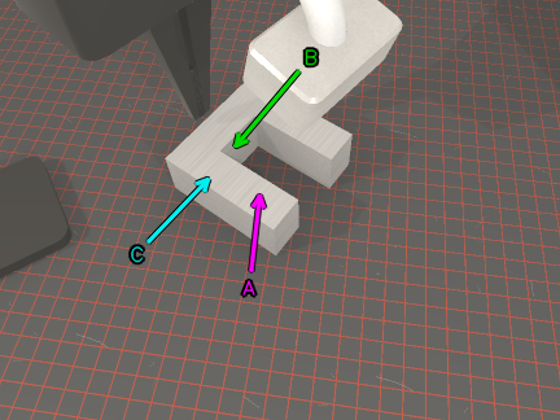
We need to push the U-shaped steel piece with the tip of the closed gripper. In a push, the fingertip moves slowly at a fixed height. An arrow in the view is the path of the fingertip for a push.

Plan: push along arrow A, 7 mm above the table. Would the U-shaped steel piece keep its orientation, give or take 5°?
No
